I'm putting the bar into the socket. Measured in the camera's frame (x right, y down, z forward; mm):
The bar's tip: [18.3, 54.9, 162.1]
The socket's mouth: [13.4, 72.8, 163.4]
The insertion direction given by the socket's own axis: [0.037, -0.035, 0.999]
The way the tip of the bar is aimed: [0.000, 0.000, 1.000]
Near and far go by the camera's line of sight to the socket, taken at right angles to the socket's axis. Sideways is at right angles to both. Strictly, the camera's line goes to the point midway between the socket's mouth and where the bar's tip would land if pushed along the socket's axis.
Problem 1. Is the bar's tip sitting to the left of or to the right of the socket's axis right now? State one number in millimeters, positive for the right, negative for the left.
+7.4
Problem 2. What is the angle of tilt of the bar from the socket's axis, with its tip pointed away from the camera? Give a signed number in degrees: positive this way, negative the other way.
+2
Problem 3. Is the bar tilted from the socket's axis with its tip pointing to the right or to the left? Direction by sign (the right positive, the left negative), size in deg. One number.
-2
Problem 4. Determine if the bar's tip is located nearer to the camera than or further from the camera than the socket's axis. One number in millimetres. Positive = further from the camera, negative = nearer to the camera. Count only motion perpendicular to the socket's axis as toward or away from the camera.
-17.1
